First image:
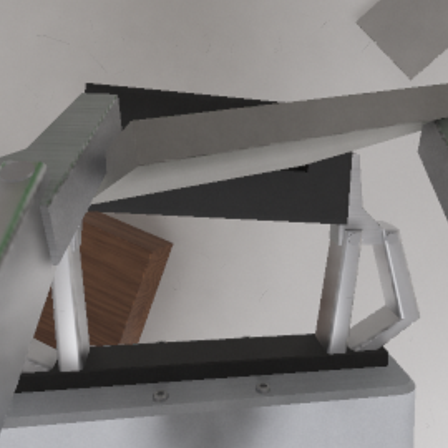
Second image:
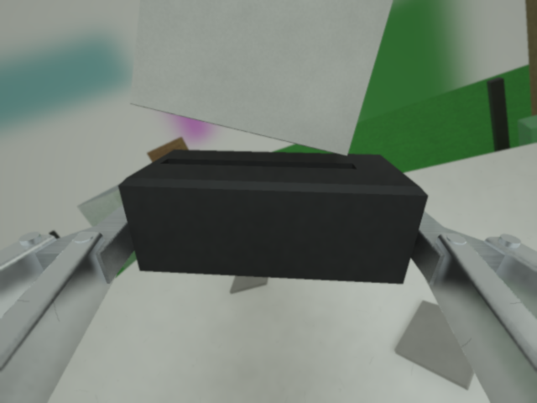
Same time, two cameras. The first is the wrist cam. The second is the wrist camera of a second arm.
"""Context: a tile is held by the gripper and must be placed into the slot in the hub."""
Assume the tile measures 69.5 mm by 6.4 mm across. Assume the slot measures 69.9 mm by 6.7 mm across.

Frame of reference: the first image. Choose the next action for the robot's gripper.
Tilt the tile's back end 13° left and 11° down in the image, pivoting on its leading end. Turn it 14° clockwise, as seen from its back end. Move the tile 2.7 mm right and 5.2 mm up in the image. Then push it straight in.
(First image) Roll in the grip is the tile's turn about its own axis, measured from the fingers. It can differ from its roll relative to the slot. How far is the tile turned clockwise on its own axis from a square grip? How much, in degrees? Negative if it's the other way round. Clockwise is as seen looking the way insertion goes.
-15
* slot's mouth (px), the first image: (206, 154)
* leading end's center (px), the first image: (201, 173)
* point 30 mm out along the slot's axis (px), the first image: (215, 159)
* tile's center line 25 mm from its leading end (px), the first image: (229, 161)
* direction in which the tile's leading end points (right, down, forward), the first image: [-0.41, 0.25, 0.88]
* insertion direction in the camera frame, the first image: [-0.21, 0.06, 0.98]
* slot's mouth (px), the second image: (257, 163)
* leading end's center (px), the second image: (248, 132)
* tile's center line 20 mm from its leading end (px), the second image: (261, 67)
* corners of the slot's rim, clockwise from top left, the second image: (159, 163), (167, 158), (352, 163), (357, 169)
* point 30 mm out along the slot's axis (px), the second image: (256, 71)
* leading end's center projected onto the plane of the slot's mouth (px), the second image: (249, 167)
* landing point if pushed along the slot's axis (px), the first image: (198, 170)
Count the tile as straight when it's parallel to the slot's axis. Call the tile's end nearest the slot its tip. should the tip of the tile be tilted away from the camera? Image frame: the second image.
yes
